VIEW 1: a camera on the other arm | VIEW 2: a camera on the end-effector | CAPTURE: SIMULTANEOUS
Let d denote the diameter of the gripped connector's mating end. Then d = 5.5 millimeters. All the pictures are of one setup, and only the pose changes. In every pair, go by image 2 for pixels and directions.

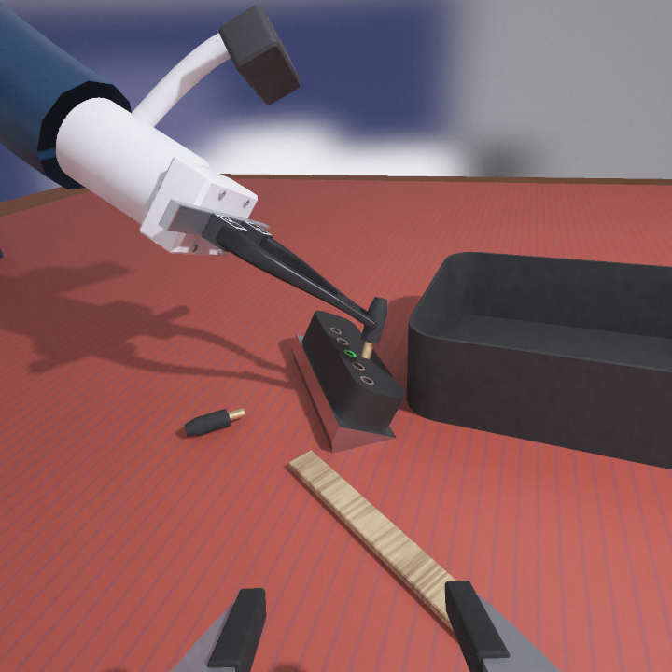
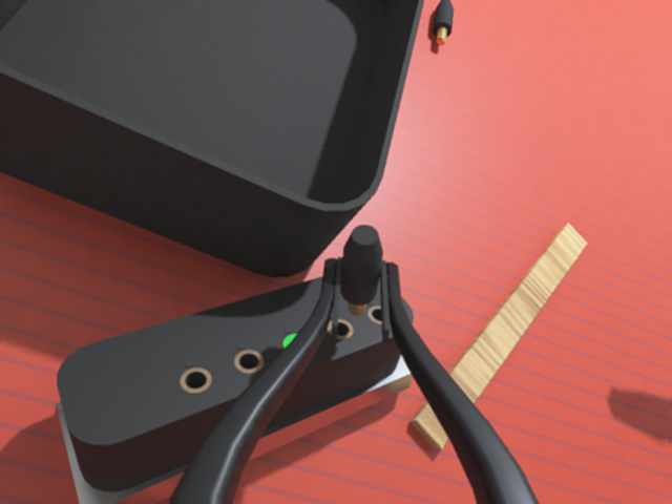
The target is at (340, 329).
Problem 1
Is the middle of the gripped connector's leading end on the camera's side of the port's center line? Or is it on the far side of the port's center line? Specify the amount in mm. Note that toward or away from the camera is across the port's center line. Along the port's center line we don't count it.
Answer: Far side, 2.5 mm

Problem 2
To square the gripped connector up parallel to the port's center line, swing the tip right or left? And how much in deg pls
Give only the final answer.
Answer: Left, 4.6°
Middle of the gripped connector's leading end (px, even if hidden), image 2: (356, 310)
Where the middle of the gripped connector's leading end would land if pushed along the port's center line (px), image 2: (351, 326)
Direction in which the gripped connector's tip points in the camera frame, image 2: [-0.03, 0.64, 0.77]
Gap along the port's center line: 7.7 mm

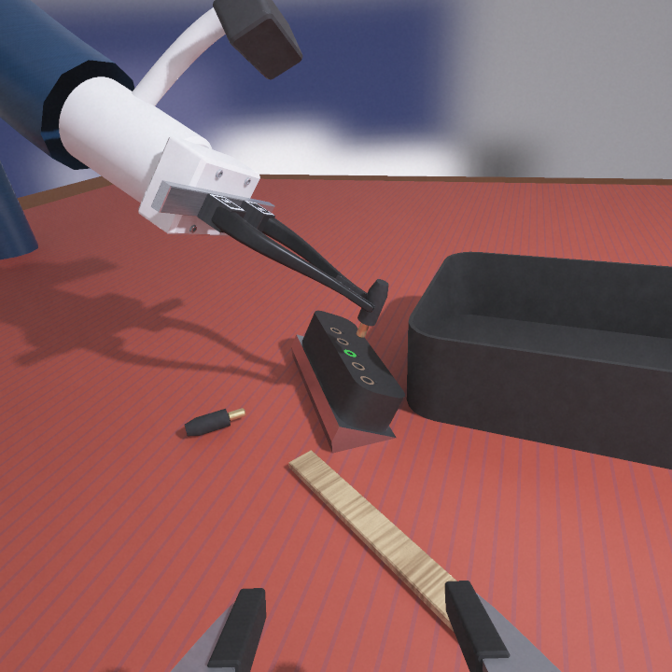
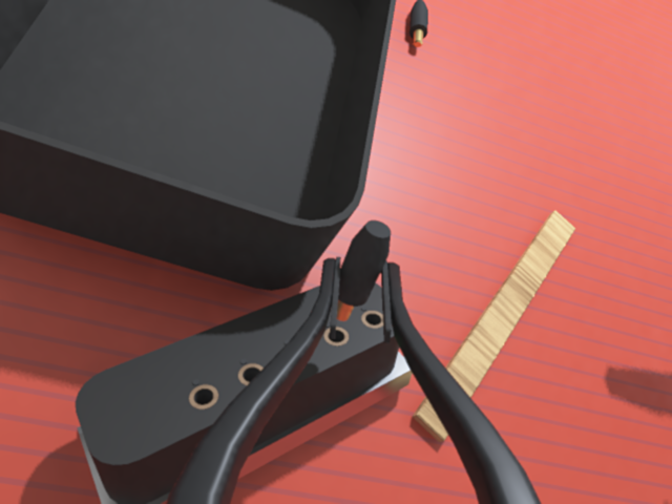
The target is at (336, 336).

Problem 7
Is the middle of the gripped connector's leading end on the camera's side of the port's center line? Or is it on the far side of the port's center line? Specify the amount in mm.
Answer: Camera's side, 6.9 mm

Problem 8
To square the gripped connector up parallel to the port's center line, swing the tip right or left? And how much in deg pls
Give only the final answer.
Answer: Right, 11.3°
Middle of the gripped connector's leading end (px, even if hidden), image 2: (340, 315)
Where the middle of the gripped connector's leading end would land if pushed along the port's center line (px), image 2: (335, 351)
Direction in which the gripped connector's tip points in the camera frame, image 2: [-0.27, 0.73, 0.63]
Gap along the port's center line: 17.5 mm

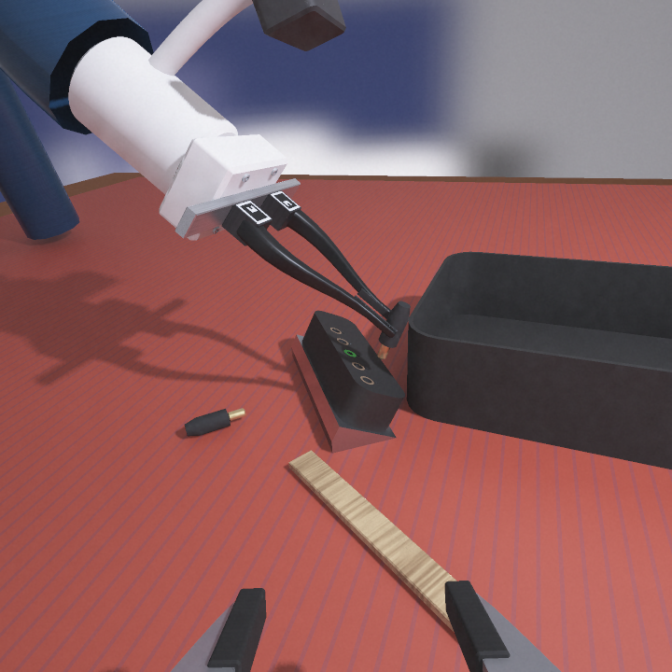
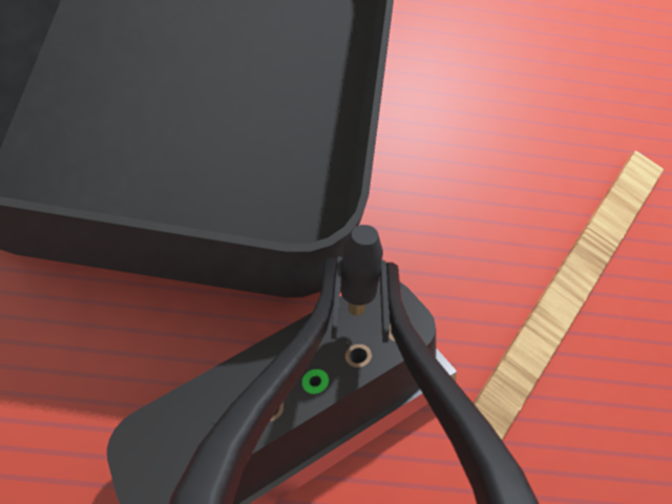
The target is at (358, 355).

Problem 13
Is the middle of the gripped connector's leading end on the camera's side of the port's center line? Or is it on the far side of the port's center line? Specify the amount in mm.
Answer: Far side, 9.5 mm

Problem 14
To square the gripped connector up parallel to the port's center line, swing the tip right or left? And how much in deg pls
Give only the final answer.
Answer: Right, 9.9°
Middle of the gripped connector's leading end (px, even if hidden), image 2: (356, 310)
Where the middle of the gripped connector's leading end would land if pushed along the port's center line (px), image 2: (360, 330)
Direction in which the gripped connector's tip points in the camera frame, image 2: [-0.03, 0.64, 0.77]
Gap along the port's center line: 11.7 mm

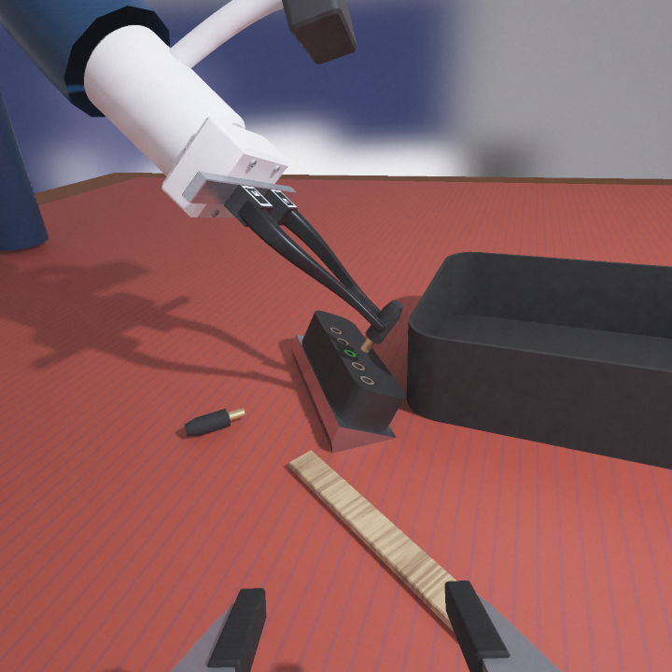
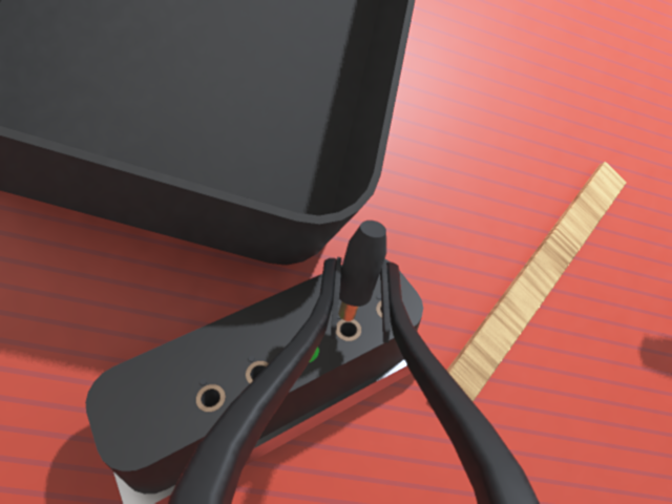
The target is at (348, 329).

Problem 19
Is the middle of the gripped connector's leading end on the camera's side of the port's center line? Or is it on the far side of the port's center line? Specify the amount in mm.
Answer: Camera's side, 1.1 mm

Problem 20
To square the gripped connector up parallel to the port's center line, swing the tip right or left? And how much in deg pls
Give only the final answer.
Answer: Right, 7.8°
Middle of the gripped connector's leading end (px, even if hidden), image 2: (346, 316)
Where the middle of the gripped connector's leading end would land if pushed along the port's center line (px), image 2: (344, 332)
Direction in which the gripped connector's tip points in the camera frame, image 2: [-0.18, 0.73, 0.66]
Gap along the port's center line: 10.0 mm

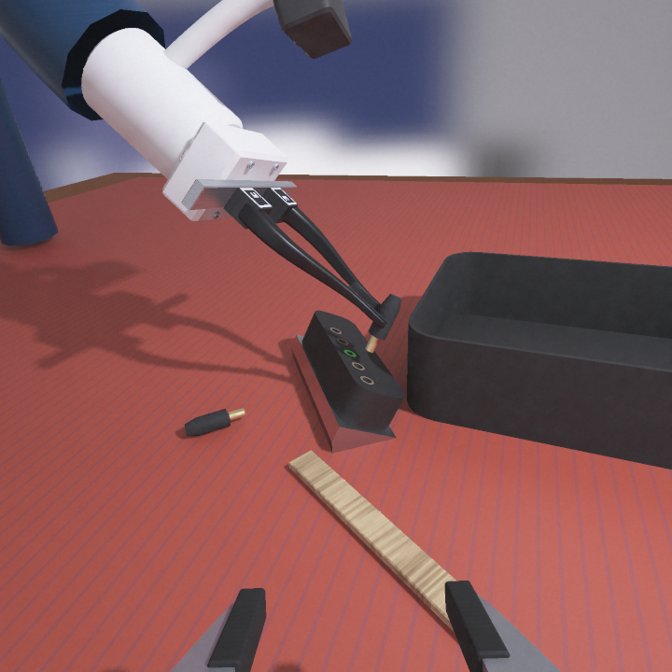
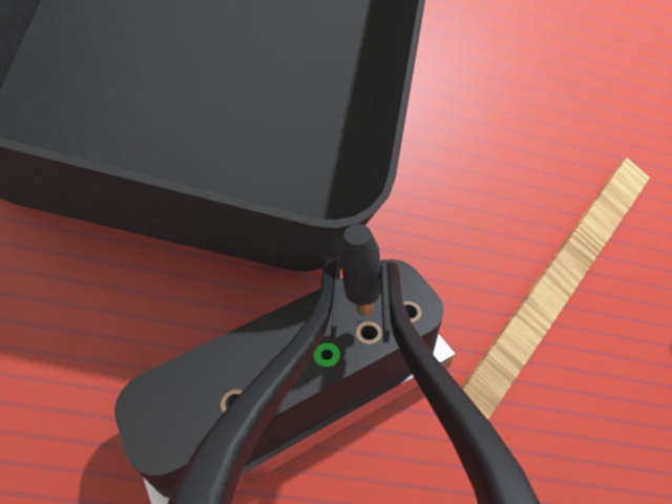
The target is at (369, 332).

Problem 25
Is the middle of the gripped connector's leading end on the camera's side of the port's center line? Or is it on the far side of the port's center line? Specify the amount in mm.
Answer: Far side, 1.6 mm

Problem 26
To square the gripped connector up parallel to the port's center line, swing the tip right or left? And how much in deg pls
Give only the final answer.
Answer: Left, 4.0°
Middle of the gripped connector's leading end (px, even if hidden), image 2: (364, 310)
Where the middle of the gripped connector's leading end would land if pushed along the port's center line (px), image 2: (364, 328)
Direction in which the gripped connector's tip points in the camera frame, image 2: [0.10, 0.65, 0.76]
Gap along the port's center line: 10.7 mm
